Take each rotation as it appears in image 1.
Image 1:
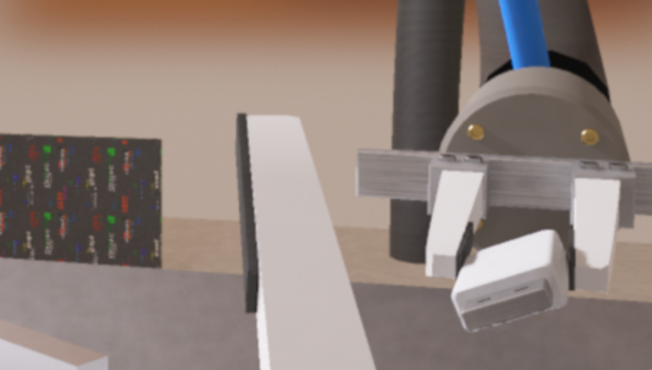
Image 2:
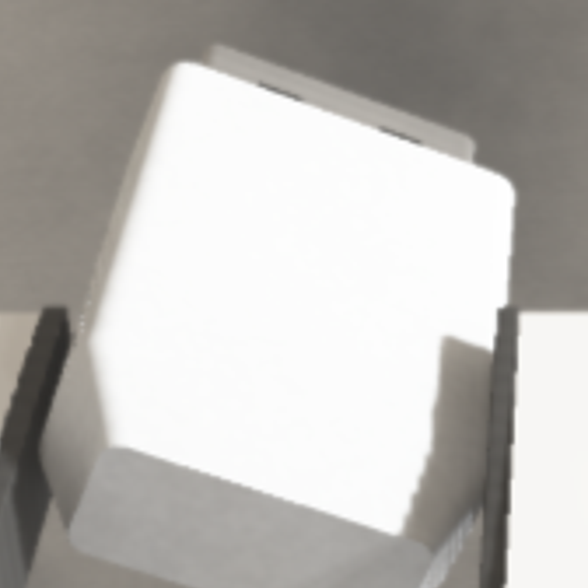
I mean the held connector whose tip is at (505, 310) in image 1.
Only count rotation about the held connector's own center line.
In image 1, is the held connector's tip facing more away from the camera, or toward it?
Toward

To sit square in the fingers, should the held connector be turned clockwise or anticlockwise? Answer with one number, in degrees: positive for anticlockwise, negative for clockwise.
-23

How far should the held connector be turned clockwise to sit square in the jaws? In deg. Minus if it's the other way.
23
